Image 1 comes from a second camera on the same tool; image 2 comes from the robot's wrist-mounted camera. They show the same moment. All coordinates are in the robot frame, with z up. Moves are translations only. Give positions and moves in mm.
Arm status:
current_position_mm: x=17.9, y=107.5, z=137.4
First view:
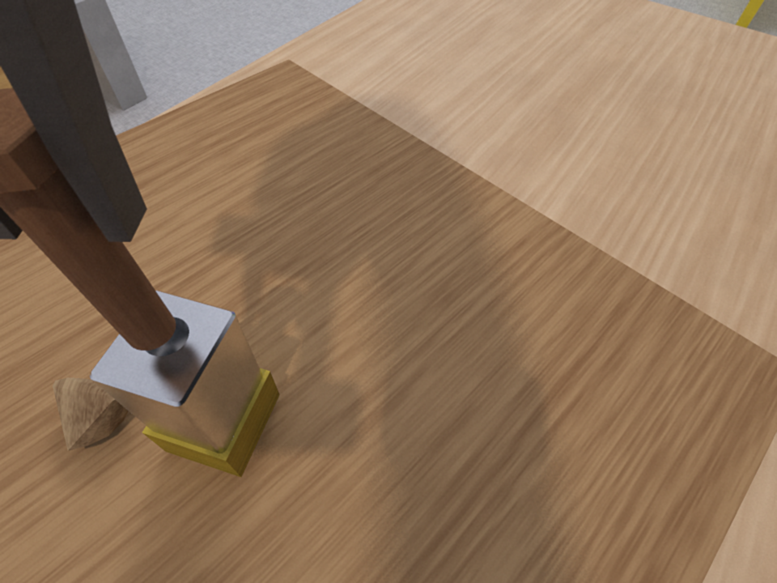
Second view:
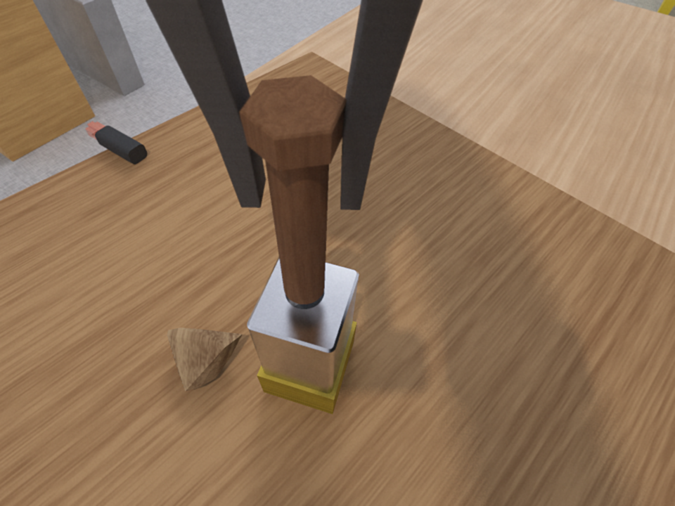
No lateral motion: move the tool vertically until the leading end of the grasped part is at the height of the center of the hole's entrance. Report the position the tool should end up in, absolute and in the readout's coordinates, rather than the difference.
x=17.9, y=107.5, z=127.9
